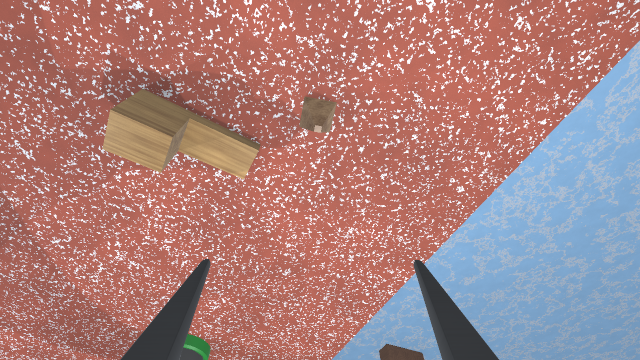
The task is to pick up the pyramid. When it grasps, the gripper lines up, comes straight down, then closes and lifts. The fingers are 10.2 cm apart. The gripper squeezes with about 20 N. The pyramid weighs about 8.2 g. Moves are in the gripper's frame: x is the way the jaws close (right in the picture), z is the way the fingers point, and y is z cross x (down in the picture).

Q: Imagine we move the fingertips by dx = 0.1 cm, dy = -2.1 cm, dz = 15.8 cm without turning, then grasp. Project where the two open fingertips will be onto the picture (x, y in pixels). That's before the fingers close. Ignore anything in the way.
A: (258, 107) and (372, 109)

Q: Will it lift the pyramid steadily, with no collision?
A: No.

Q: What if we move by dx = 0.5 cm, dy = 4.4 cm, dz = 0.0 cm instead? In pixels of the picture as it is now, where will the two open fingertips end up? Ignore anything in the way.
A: (232, 313) and (408, 313)

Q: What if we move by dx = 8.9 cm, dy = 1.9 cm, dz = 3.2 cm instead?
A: (374, 242) and (534, 243)
